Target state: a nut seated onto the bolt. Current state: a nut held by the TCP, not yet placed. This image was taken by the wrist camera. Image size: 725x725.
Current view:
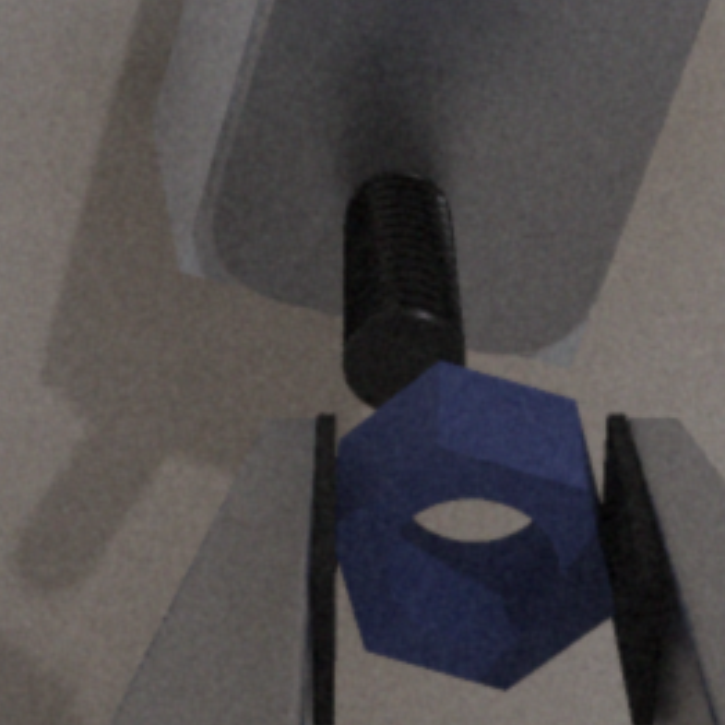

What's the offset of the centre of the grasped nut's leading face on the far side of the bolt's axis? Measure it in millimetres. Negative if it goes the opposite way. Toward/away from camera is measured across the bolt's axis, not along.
-3.2

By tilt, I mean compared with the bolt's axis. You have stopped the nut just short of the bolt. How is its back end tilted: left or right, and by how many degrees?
Left, 4°

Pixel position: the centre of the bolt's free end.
[404, 366]

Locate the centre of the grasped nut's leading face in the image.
[471, 475]

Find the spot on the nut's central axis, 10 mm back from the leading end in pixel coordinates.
[473, 570]

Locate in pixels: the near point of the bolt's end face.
[400, 312]

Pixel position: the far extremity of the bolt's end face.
[409, 418]

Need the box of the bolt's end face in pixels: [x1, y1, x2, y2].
[343, 312, 466, 418]

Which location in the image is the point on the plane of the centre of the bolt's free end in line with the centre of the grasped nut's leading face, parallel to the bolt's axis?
[456, 332]
